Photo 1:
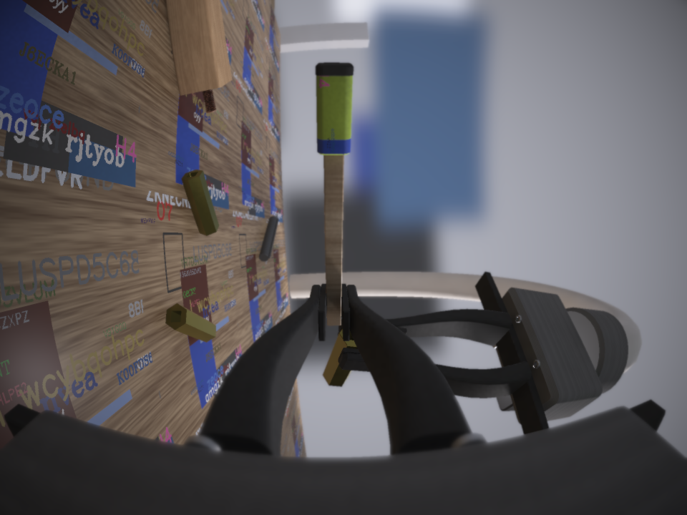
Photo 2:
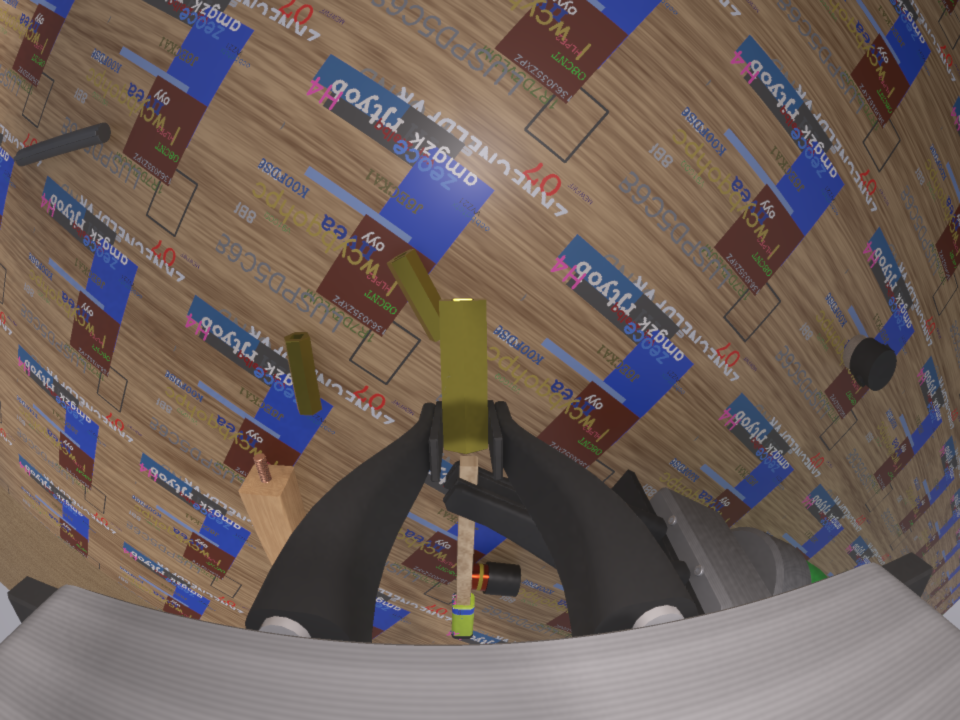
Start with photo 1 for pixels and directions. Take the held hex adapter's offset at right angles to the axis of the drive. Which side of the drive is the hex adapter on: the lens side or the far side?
the far side
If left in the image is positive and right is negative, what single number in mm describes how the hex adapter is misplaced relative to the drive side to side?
-10.1 mm
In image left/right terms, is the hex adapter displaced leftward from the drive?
No
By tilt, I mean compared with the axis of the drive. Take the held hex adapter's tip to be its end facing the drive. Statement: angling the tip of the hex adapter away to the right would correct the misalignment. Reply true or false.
false
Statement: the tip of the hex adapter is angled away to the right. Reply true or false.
true
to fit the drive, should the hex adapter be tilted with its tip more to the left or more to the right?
left
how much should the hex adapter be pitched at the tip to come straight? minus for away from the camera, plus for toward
-2°
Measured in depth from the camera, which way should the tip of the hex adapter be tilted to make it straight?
Away from the camera
